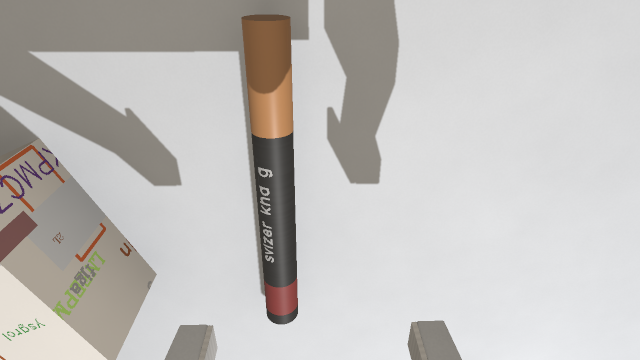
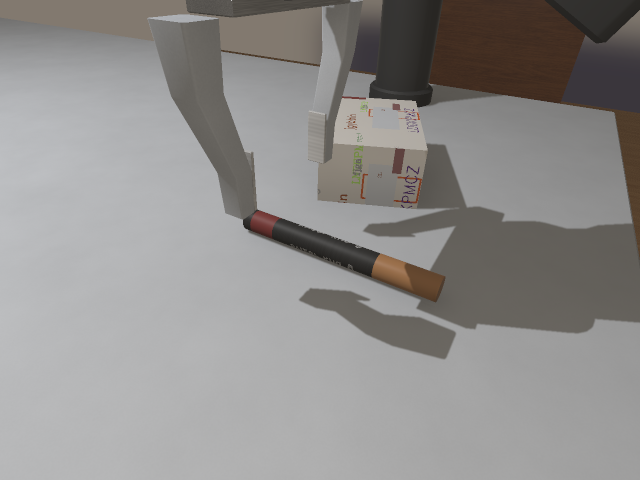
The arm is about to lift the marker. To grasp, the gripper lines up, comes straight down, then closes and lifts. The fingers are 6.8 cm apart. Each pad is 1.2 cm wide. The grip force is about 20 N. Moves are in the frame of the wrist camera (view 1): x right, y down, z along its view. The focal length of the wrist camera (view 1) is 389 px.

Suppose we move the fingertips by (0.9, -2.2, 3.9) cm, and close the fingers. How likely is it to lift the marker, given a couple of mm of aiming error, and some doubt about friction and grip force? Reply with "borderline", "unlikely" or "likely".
unlikely
